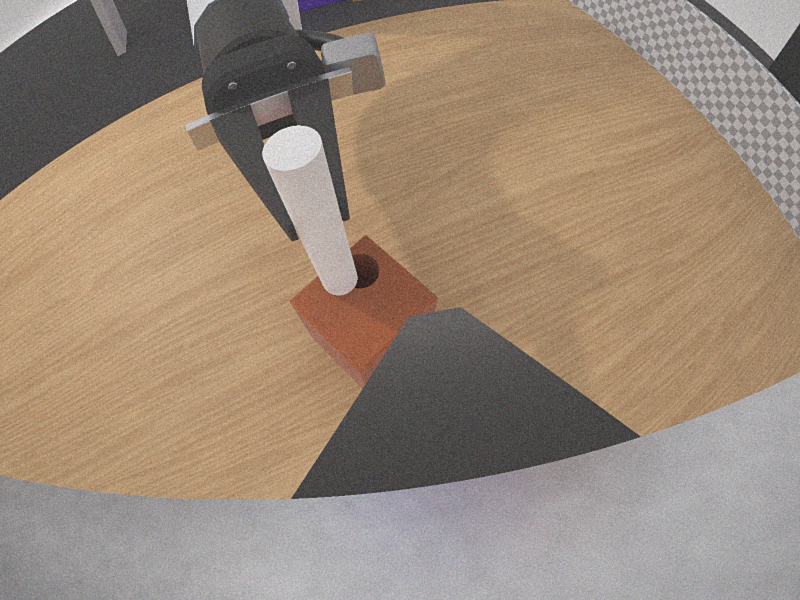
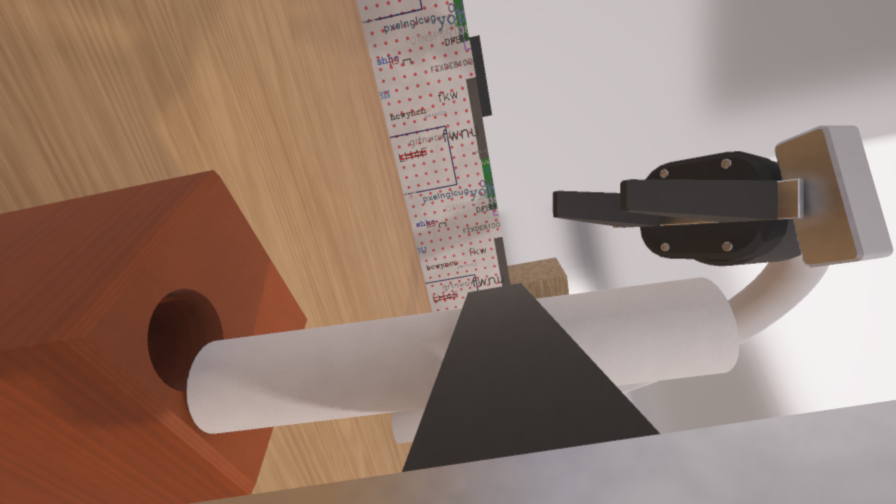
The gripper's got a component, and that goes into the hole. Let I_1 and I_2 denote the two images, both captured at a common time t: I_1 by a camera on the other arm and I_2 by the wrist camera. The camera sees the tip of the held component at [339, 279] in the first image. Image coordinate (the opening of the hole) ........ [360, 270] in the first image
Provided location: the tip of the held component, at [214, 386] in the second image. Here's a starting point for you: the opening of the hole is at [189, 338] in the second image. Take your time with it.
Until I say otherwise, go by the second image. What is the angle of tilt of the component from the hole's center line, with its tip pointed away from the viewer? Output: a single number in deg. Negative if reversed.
-2
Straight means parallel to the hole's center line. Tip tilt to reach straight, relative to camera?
2° away from the camera.
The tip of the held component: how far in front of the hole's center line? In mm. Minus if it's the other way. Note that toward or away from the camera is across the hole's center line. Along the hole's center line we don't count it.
-6.6
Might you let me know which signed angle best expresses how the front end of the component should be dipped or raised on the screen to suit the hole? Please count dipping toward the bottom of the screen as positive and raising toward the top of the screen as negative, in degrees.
+2°
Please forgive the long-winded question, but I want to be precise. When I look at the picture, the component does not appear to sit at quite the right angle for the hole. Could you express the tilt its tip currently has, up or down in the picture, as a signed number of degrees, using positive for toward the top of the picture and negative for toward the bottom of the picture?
+2°
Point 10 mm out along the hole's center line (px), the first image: [359, 263]
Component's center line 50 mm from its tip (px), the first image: [325, 239]
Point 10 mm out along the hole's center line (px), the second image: [229, 331]
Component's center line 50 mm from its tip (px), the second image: [414, 361]
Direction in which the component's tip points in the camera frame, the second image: [-0.99, 0.14, 0.05]
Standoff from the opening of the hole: 0.6 mm
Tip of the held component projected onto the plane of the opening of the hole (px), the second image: [212, 386]
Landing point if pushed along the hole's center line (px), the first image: [340, 279]
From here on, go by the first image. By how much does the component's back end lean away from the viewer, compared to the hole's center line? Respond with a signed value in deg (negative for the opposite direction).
-1
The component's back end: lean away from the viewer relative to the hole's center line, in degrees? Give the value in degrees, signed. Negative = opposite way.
-1
